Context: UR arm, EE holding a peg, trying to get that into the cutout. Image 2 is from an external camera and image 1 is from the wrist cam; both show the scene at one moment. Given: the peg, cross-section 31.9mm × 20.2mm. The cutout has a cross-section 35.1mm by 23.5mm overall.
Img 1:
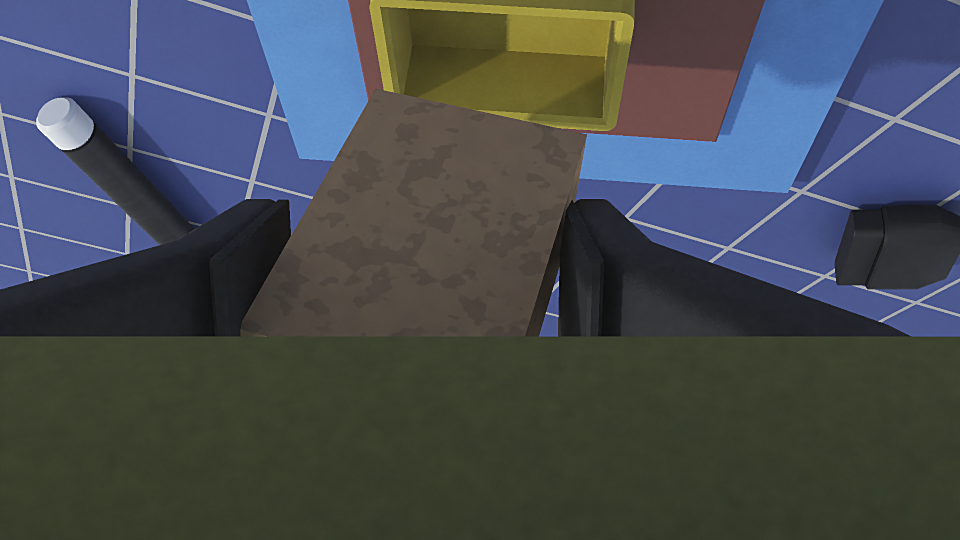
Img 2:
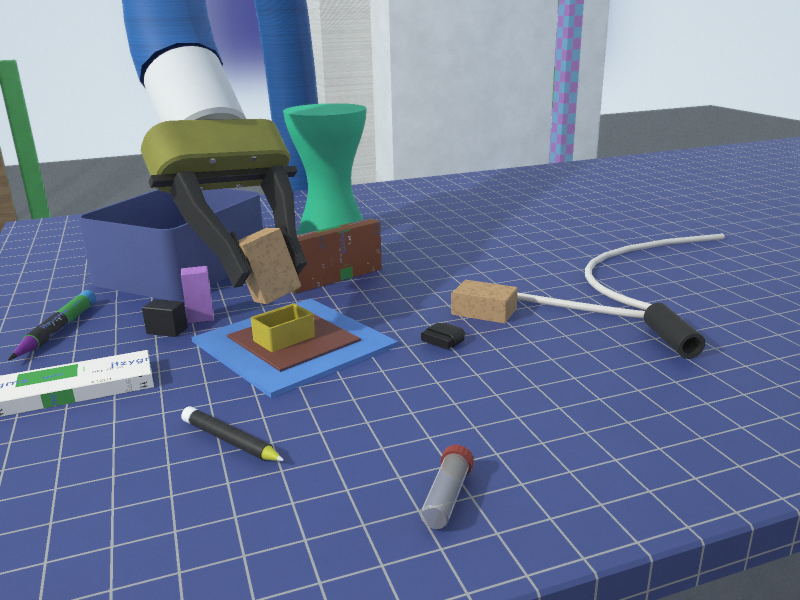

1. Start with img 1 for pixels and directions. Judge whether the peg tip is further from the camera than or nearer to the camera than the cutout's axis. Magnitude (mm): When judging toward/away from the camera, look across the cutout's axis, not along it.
0 mm
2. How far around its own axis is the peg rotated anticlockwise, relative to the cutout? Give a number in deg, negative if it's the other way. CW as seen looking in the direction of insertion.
-2
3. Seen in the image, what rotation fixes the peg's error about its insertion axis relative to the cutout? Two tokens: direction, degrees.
anticlockwise 2
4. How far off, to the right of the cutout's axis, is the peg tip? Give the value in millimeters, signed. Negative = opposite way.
-2
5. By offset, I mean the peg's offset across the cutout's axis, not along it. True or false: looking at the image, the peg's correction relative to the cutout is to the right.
True
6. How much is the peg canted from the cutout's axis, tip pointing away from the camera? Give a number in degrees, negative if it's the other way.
12
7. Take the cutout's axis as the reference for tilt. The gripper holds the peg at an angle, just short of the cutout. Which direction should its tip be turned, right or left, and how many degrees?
Left, 11 degrees
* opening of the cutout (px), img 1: [500, 69]
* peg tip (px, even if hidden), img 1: [478, 158]
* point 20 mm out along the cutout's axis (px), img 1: [489, 171]
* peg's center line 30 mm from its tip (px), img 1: [417, 304]
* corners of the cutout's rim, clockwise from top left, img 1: [386, 11], [617, 24], [602, 122], [401, 108]
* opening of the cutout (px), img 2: [282, 315]
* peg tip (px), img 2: [278, 294]
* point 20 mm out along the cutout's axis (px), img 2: [279, 291]
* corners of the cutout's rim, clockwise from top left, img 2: [254, 317], [293, 304], [309, 313], [270, 327]
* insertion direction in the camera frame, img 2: [0.02, 0.92, 0.39]
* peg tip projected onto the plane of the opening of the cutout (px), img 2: [280, 316]
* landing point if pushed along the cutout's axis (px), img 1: [489, 69]
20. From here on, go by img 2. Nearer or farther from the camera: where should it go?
farther
